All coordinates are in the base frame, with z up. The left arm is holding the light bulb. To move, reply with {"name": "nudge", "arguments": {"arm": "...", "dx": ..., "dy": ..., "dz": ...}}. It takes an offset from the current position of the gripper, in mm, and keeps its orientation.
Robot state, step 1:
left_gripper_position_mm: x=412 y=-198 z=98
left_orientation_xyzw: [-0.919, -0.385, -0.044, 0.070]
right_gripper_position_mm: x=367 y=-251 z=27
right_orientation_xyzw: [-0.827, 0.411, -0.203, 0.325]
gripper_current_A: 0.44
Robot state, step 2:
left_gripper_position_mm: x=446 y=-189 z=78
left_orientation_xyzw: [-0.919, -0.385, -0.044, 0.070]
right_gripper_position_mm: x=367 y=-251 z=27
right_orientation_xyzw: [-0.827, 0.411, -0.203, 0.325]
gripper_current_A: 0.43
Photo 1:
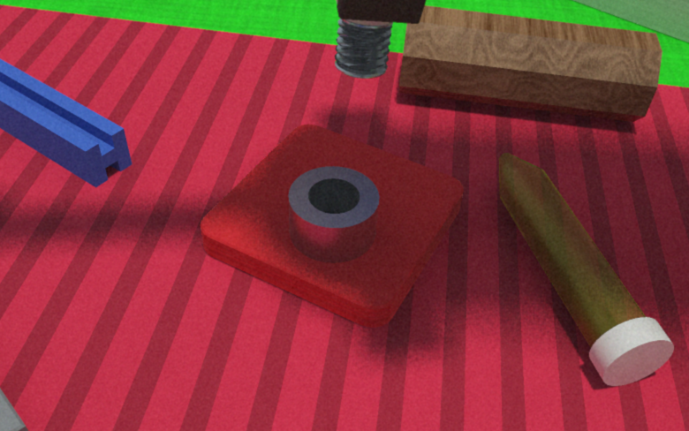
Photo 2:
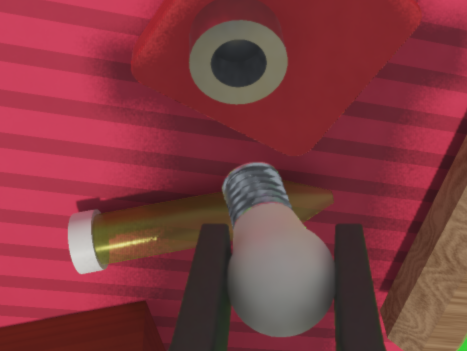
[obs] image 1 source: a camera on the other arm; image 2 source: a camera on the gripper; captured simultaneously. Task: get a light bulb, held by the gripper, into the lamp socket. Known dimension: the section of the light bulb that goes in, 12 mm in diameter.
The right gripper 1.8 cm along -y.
{"name": "nudge", "arguments": {"arm": "right", "dx": 0, "dy": -18, "dz": 0}}

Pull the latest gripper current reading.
0.43 A

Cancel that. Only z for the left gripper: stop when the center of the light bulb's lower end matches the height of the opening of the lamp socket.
{"name": "nudge", "arguments": {"arm": "left", "dx": 0, "dy": 0, "dz": -38}}
